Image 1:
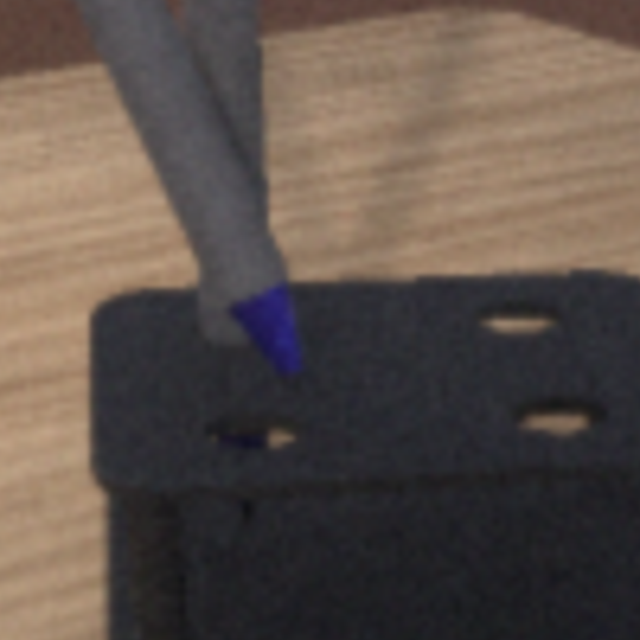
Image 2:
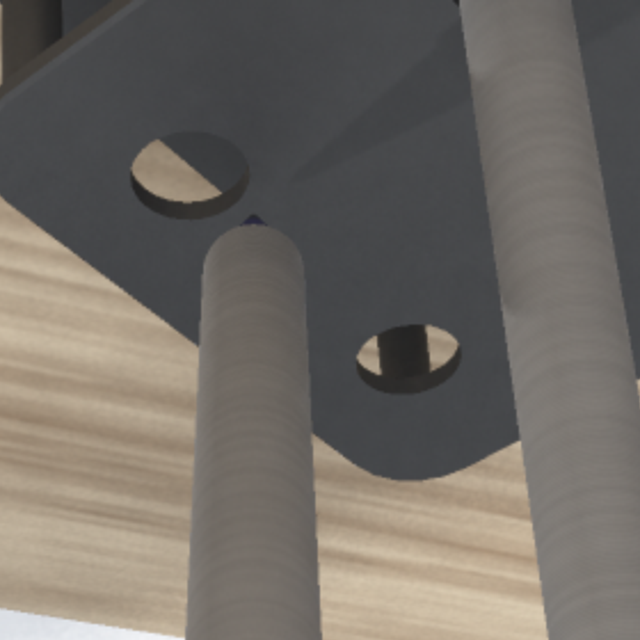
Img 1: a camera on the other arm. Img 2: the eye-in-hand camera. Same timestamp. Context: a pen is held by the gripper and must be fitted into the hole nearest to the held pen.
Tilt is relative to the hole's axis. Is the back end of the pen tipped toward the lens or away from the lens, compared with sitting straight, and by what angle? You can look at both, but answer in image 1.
Away from the lens, 13°

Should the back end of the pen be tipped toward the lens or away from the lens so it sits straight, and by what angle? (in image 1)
Toward the lens, 13°

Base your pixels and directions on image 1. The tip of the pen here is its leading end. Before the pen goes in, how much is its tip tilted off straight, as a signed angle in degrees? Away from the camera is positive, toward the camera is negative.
-13°

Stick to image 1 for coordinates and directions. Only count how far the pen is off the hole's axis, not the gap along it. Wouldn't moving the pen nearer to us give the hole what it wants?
Yes

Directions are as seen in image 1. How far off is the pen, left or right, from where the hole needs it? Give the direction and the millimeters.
5 mm right

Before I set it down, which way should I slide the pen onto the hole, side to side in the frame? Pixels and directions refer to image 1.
Left

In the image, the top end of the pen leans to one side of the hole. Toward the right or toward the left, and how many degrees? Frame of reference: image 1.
Toward the left, 22°

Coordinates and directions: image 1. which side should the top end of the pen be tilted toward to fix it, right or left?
right
